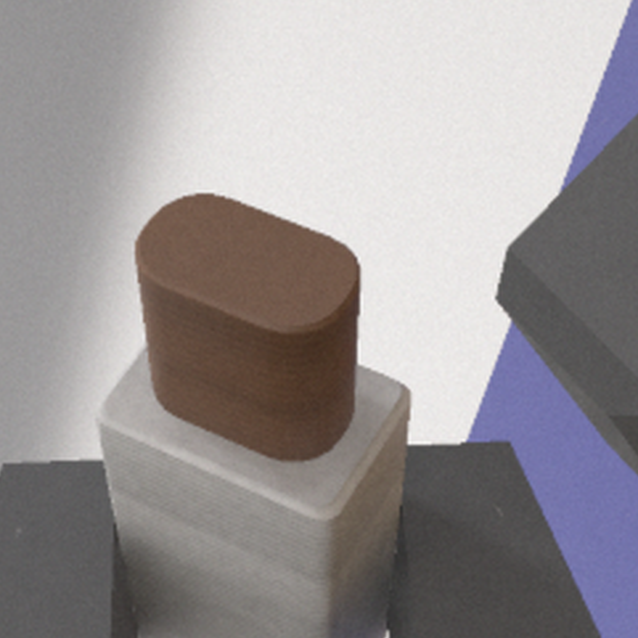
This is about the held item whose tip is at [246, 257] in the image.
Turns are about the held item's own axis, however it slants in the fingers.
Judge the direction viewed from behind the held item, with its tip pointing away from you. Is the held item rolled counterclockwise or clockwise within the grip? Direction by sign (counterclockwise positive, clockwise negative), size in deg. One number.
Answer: +31

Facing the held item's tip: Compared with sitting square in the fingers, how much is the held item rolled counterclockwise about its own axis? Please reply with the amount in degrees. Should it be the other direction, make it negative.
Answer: -31

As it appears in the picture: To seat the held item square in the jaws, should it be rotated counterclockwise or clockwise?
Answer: Counterclockwise
